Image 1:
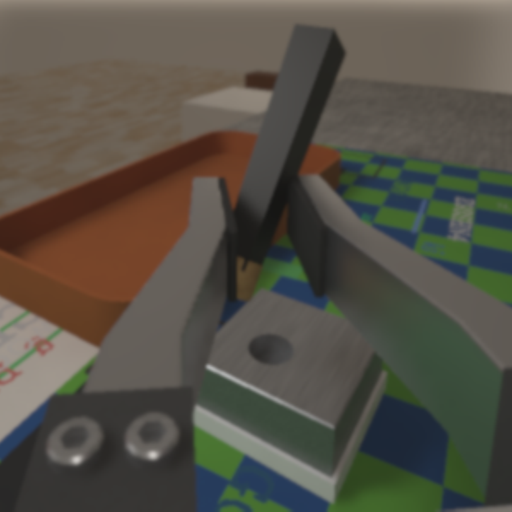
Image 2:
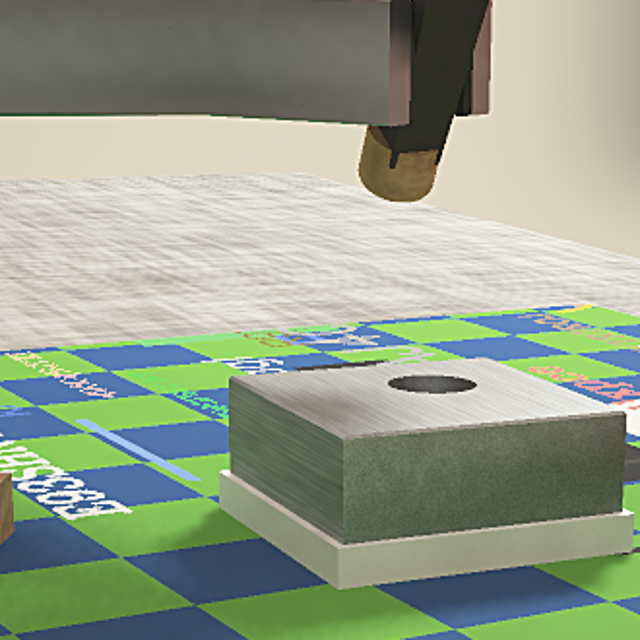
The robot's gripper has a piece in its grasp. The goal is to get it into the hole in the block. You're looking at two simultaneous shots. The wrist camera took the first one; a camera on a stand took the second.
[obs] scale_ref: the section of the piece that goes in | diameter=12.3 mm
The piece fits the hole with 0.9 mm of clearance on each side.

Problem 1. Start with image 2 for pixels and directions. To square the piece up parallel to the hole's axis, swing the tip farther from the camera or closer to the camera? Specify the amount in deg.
closer, 32.3 degrees
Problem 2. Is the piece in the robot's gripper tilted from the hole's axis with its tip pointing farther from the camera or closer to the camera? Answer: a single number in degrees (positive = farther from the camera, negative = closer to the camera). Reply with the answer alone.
32.3
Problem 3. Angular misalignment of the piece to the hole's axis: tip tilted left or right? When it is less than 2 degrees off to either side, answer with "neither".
left
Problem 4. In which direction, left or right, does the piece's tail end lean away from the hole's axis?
right
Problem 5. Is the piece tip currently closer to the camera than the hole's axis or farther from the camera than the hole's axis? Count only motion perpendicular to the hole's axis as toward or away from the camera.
farther
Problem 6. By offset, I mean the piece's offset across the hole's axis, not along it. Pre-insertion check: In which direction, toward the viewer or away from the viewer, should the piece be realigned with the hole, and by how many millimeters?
Toward the viewer, 19 mm
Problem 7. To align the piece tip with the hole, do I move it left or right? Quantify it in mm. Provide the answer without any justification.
right, 6 mm
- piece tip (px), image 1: [229, 292]
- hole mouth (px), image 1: [270, 348]
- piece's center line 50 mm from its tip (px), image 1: [290, 122]
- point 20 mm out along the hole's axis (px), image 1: [272, 291]
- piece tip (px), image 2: [395, 179]
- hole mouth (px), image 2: [432, 384]
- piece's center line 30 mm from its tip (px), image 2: [431, 21]
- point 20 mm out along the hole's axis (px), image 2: [434, 255]
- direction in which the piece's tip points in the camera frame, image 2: [-0.22, 0.63, 0.74]
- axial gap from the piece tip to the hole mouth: 29 mm
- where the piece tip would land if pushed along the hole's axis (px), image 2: [392, 359]
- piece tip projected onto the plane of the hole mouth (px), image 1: [228, 386]
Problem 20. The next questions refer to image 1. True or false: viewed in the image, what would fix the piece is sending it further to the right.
True
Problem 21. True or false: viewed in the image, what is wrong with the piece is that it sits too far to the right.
False
